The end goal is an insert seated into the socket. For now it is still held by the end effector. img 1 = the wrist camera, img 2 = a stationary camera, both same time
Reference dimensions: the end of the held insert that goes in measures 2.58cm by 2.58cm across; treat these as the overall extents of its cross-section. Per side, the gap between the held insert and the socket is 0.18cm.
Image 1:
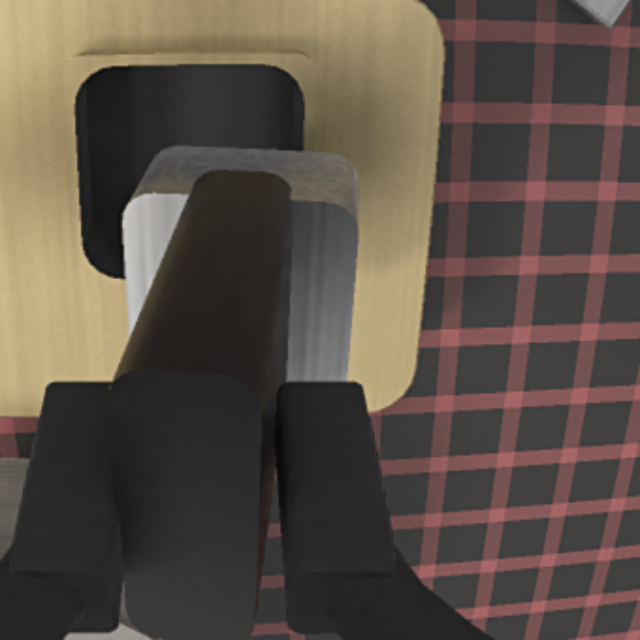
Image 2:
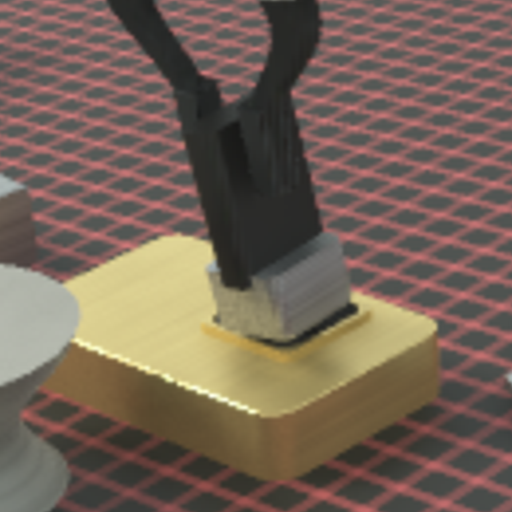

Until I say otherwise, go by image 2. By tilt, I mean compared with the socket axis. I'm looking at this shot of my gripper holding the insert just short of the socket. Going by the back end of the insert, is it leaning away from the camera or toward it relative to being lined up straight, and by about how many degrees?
Away from the camera, 3°
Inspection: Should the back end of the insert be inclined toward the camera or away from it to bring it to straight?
The back end should be inclined 3° toward the camera.
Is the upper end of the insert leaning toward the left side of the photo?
Yes
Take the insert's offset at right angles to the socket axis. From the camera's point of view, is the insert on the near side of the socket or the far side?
The near side.
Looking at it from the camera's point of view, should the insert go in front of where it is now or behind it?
behind
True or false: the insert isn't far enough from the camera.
True
